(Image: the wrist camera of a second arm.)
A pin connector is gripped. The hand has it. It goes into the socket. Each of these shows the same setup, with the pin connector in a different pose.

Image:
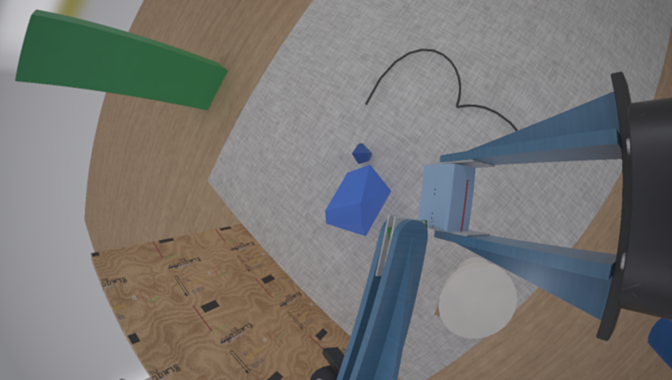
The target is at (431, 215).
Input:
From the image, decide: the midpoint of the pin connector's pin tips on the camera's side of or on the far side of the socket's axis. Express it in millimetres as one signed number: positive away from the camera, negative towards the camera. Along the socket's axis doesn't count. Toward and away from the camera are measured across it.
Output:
-2.7
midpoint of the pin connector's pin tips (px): (433, 223)
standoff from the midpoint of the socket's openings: 0.5 mm

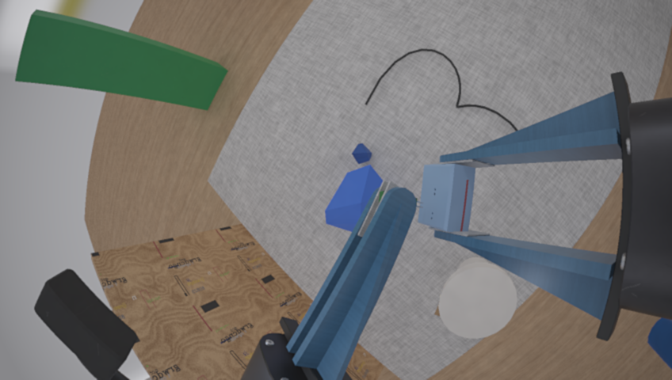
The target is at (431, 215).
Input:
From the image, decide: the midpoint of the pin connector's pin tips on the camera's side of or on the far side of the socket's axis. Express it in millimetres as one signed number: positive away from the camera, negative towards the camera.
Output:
6.0
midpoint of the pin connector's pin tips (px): (422, 205)
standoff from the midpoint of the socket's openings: 2.6 mm

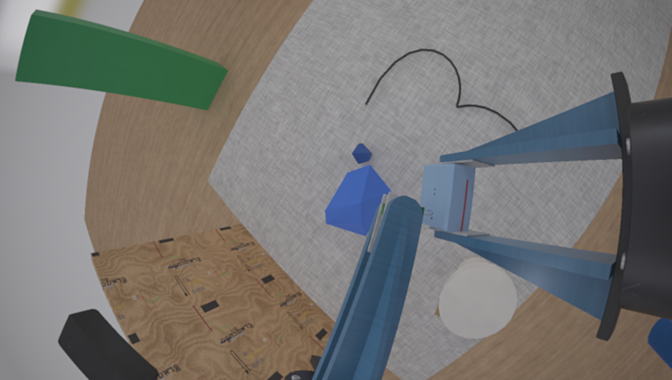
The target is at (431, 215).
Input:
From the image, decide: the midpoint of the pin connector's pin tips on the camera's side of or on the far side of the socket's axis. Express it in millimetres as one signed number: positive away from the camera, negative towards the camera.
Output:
-0.2
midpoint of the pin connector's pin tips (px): (431, 212)
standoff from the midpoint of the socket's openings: 0.6 mm

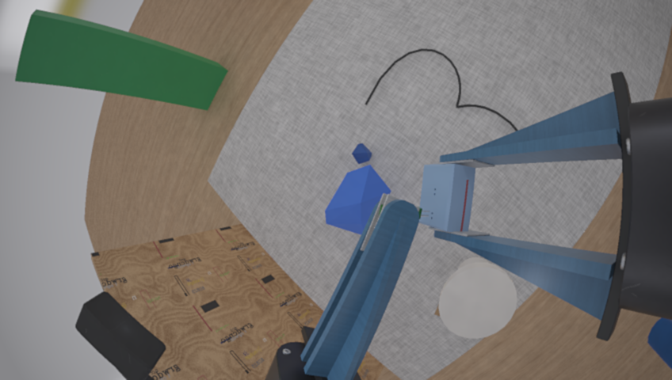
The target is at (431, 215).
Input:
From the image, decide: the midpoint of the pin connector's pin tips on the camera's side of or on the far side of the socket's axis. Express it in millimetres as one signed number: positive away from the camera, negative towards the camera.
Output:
-0.1
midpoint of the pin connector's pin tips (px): (428, 213)
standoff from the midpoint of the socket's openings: 2.3 mm

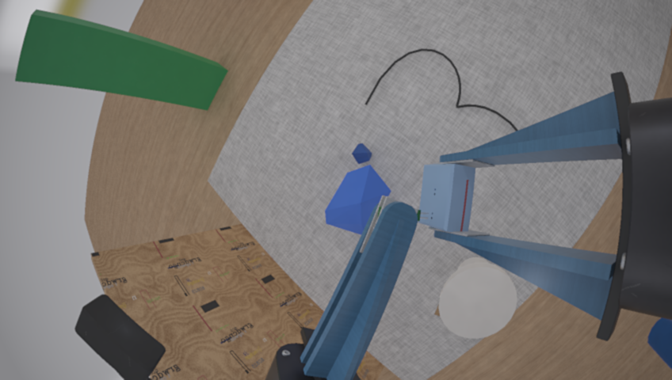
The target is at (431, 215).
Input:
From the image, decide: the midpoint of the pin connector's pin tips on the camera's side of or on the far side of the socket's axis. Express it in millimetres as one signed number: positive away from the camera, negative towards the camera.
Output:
0.0
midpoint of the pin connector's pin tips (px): (428, 215)
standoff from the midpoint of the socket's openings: 2.7 mm

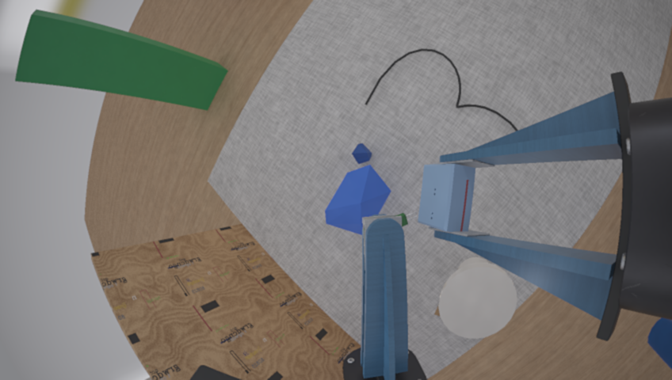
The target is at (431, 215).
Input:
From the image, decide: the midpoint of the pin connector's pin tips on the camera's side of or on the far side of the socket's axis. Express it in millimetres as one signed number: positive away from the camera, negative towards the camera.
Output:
3.3
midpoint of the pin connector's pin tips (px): (416, 214)
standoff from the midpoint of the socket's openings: 8.6 mm

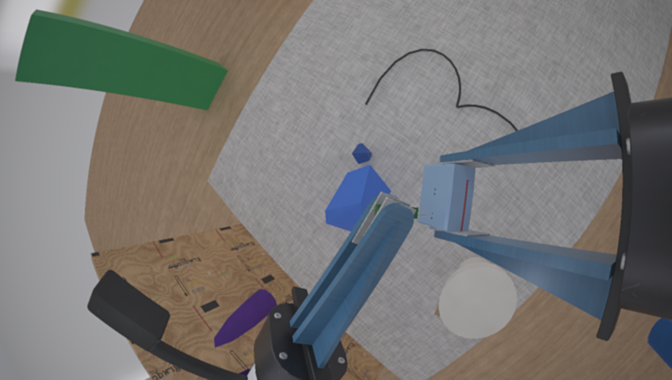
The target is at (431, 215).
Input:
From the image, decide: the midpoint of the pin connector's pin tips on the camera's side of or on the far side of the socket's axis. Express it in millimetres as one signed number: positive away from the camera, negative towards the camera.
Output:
-0.1
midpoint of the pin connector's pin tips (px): (426, 213)
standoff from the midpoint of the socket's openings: 4.2 mm

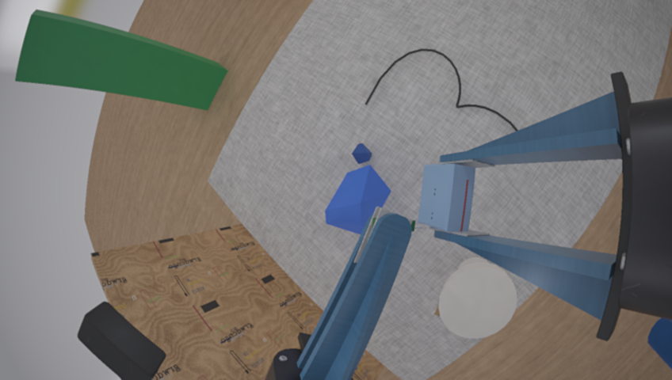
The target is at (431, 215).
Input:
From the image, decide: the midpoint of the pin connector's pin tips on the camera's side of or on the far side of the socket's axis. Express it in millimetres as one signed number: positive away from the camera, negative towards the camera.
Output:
2.3
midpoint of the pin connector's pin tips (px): (422, 225)
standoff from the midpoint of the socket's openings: 4.2 mm
